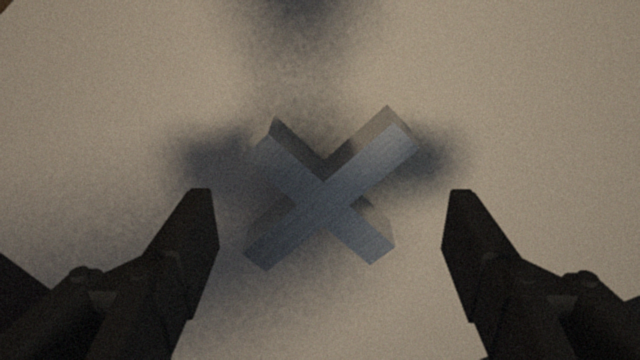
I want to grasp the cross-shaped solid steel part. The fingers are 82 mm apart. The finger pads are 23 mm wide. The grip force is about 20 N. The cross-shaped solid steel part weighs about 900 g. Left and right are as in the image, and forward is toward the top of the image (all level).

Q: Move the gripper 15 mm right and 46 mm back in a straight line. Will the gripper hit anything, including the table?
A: No.
